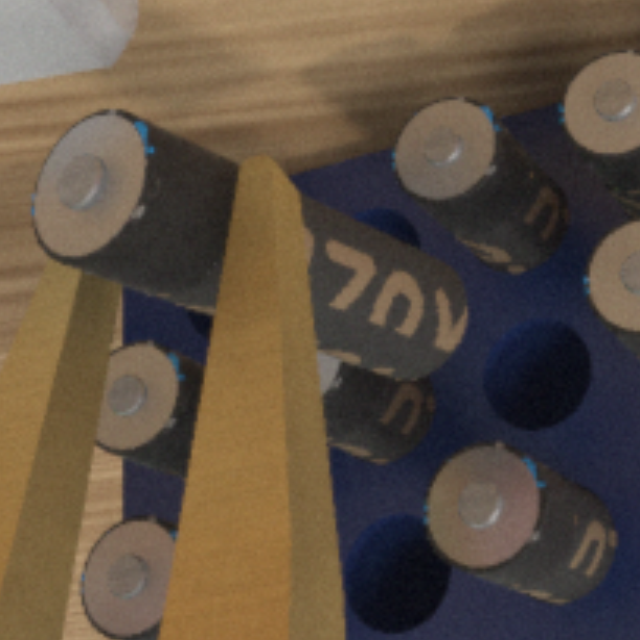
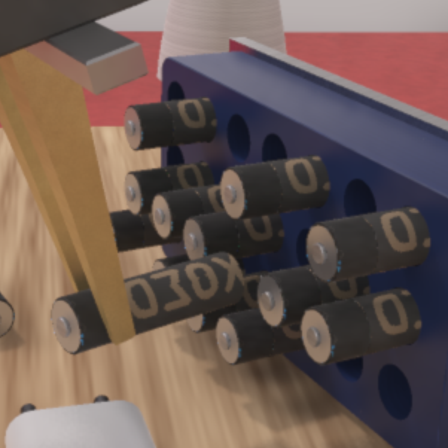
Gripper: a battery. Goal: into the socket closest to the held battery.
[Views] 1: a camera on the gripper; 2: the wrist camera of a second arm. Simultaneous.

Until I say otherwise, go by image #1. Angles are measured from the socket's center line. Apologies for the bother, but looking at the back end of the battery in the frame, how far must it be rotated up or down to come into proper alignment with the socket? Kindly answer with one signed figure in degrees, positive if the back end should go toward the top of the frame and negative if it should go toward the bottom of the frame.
+2°
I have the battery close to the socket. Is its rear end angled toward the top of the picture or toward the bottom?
Bottom
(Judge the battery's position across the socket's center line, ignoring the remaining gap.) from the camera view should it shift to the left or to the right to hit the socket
to the right
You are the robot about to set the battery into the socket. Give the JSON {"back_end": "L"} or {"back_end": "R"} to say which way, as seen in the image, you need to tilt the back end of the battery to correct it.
{"back_end": "R"}
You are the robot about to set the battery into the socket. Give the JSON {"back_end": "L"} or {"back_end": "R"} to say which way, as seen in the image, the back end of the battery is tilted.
{"back_end": "L"}
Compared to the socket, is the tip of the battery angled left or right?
Right.
